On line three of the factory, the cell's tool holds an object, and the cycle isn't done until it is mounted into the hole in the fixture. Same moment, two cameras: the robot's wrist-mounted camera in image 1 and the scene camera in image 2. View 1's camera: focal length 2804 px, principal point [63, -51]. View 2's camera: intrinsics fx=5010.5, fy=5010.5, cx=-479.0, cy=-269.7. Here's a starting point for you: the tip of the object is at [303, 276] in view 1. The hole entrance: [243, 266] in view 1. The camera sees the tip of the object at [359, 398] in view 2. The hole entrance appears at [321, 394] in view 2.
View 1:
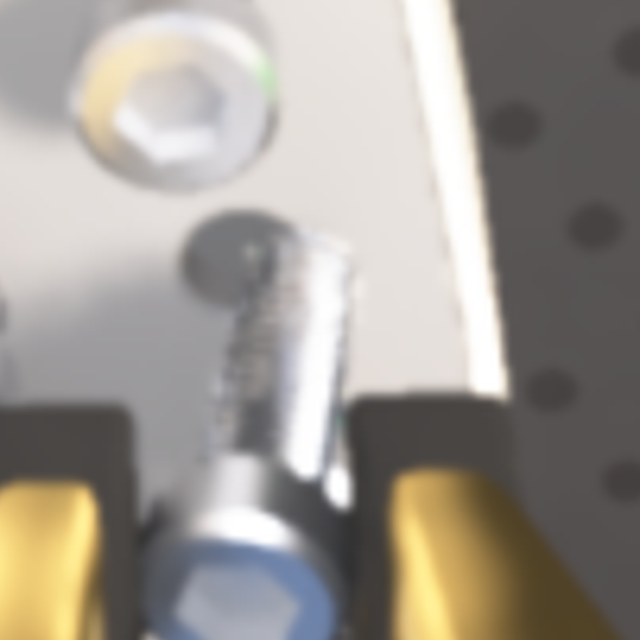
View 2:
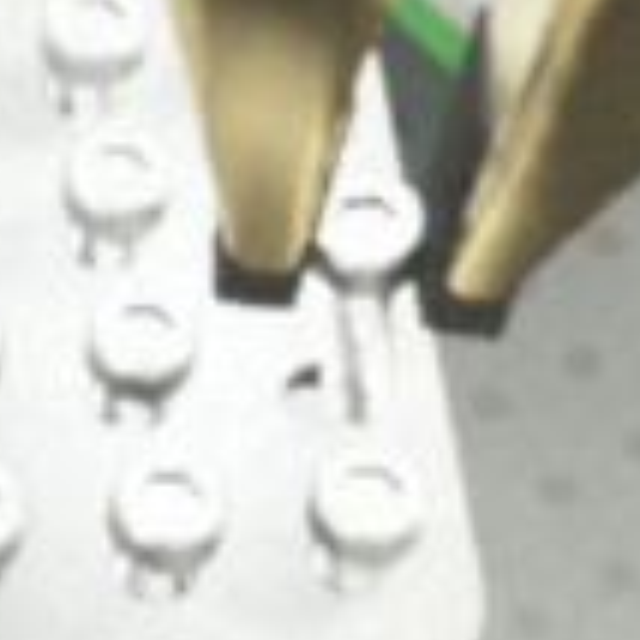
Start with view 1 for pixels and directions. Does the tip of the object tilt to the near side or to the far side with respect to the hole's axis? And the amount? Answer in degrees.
0°

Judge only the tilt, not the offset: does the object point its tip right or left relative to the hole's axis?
Right
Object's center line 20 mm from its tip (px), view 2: [363, 290]

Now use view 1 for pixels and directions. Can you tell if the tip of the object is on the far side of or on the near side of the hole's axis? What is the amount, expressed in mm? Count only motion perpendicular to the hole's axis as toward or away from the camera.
0 mm
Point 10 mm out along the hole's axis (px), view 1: [242, 357]

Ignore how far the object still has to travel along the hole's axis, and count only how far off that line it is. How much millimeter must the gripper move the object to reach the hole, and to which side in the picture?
4 mm to the left
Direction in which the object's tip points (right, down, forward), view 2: [0.11, 0.67, 0.74]
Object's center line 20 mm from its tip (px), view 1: [265, 466]
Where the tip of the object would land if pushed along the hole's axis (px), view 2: [358, 401]
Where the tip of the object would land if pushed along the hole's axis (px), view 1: [303, 270]
